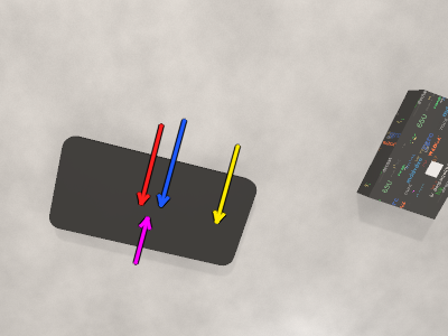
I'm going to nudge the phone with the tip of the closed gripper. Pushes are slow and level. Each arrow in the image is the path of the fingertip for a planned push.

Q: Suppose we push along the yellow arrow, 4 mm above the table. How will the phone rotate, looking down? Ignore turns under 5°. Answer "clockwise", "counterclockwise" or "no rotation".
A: clockwise

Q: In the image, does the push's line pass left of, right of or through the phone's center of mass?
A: Right of it

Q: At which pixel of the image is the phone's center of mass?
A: (151, 203)

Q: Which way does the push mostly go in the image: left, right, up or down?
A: down
